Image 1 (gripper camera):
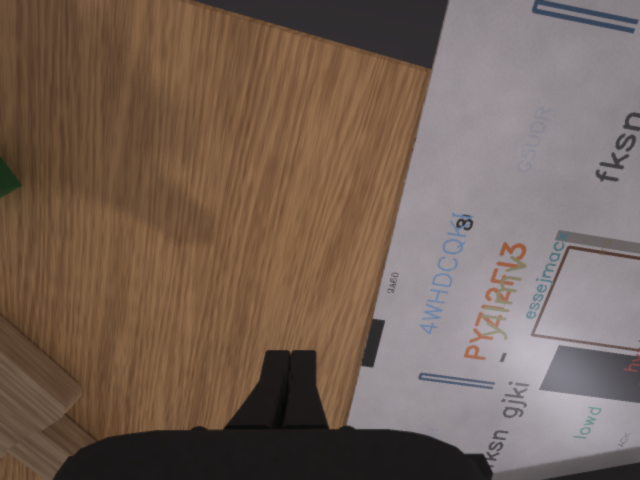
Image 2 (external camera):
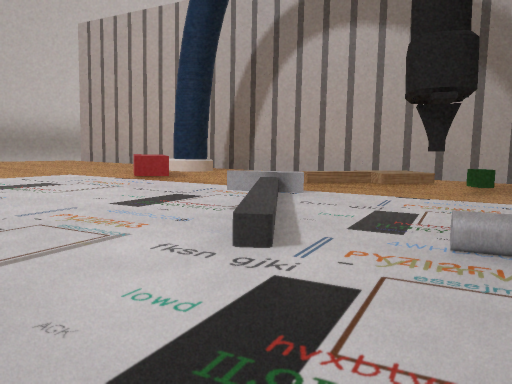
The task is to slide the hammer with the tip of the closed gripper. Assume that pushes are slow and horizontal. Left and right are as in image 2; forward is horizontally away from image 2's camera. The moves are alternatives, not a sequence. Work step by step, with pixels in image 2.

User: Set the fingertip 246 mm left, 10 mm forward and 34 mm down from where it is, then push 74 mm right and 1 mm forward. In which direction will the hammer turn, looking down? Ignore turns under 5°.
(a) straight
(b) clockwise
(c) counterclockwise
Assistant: Center of mass: [271, 183]
Path: [192, 179] to [263, 181]
Looking along the push, its line passes 24 mm left of the center of mass.
Pushing on the left turns it clockwise.
Answer: b

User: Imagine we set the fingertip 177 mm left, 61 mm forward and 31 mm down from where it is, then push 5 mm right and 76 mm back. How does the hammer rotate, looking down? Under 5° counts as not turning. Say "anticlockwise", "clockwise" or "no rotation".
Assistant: Center of mass: [271, 183]
Path: [258, 174] to [264, 179]
Looking along the push, its line passes 7 mm right of the center of mass.
Pushing on the right turns it counterclockwise.
Answer: anticlockwise

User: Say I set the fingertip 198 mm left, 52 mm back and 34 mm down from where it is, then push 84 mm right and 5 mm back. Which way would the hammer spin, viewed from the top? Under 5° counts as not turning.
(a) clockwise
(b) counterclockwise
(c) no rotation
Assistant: Center of mass: [271, 183]
Path: [235, 185] to [331, 188]
Looking along the push, its line passes 40 mm right of the center of mass.
Pushing on the right turns it counterclockwise.
Answer: b

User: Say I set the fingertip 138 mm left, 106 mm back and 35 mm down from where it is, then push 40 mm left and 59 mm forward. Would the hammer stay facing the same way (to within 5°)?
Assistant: Center of mass: [271, 183]
Path: [311, 196] to [258, 187]
Looking along the push, its line passes 29 mm left of the center of mass.
Pushing on the left turns it clockwise.
Answer: No

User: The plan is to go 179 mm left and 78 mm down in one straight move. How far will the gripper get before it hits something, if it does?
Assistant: Path of the gripper's tip: [436, 151] to [256, 224]
Height above the table: 44 mm to -34 mm
After 111 mm, a finger hits the table at [326, 193].
Answer: About 111 mm

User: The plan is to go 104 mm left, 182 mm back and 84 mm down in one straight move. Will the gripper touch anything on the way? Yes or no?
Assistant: Path of the gripper's tip: [436, 151] to [384, 293]
Height above the table: 44 mm to -40 mm
After 118 mm, a finger hits the table at [407, 207].
Answer: Yes

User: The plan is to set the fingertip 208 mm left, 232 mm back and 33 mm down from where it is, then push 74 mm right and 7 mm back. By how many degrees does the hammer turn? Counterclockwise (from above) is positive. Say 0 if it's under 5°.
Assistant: Center of mass: [271, 183]
Path: [195, 219] to [363, 226]
Looking along the push, its line passes 222 mm right of the center of mass.
Pushing on the right turns it counterclockwise.
Answer: 16
